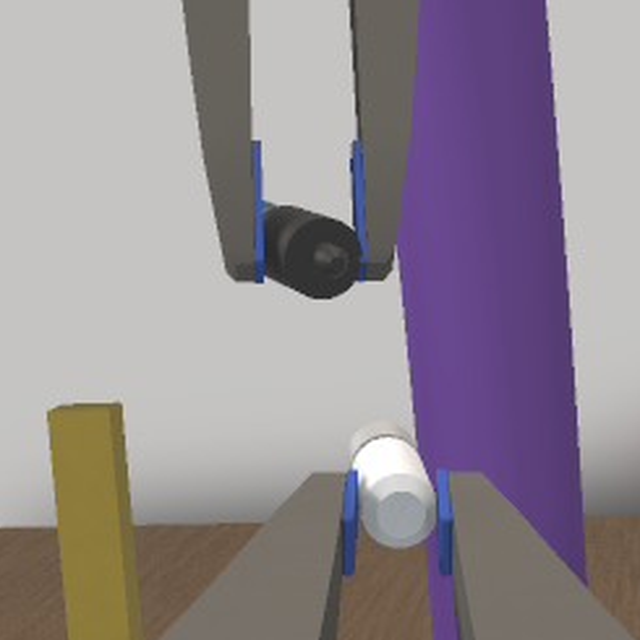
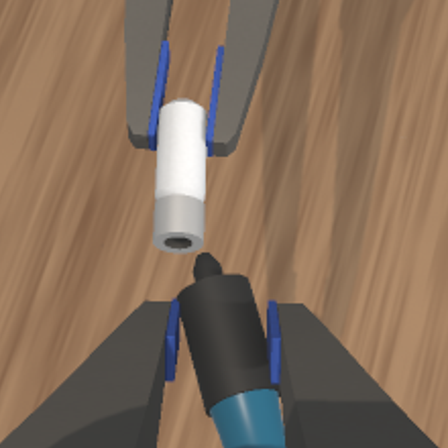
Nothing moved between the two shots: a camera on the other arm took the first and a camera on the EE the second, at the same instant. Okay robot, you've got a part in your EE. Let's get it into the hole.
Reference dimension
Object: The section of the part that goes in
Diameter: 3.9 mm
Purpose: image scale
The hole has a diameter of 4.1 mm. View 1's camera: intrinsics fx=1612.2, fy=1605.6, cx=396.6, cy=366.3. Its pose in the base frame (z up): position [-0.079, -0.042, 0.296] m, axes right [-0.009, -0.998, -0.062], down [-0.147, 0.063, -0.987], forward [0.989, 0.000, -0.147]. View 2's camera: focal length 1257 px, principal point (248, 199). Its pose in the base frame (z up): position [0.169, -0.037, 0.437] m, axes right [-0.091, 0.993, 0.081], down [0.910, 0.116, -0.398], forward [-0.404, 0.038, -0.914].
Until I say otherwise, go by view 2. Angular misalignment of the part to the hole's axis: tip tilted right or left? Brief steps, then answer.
Tip at (203, 255)
20 mm back along its center line: (241, 395)
If it were straight, that would be at (199, 400)
The difference has a component of 42.6 px right
At about 7.93 px/mm, that's 42.6 / 7.93 = 5.4 mm
Its rear end leans asin(5.4 / 20) = 16° that way, so its tip points left
Answer: Left
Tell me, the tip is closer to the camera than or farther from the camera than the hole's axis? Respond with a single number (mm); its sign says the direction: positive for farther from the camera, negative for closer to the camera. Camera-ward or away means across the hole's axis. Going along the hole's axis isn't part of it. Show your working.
View 2: tip at (203, 255), hole at (178, 242)
View 1: tip at (337, 264), hole at (381, 454)
Let g be the gap along the axis, d the offset away from view 2's camera, and s the offset to the right in view 2
s ≈ 3.6 mm
In view 2 it looks 1.6 mm out along the axis: 0.91 g + 0.42 d = 1.6
In view 1 it looks 22.8 mm out along the axis: 0.26 g - 0.93 d + 0.26 s = 22.8
Solving: g = 11.2 mm, d = -20.4 mm
Answer: -20.4
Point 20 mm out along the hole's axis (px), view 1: (368, 414)
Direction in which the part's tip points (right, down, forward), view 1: [0.35, 0.19, -0.92]
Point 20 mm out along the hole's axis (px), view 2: (173, 368)
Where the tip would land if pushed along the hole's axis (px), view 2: (205, 181)
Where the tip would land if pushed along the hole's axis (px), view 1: (343, 277)
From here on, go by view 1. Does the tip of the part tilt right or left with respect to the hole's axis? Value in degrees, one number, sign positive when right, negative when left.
16
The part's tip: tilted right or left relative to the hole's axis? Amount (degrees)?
Right, 16°
